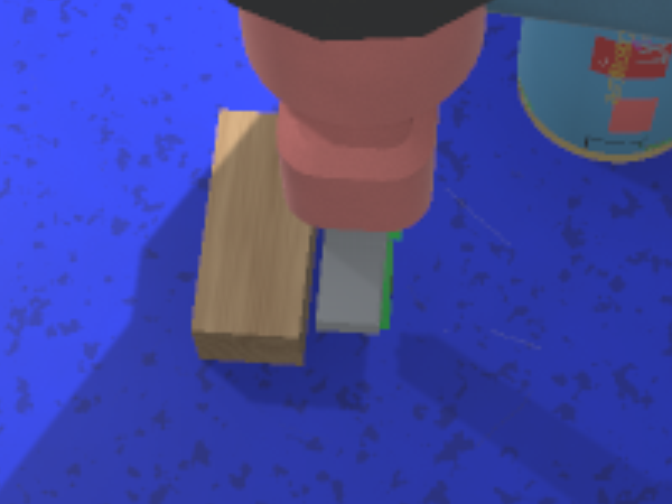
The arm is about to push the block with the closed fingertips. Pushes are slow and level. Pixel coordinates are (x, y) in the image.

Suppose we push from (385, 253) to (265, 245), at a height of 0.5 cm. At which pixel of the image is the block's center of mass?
(261, 236)

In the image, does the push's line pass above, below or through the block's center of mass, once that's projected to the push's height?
Through it

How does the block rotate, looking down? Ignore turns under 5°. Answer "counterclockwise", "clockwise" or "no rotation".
no rotation
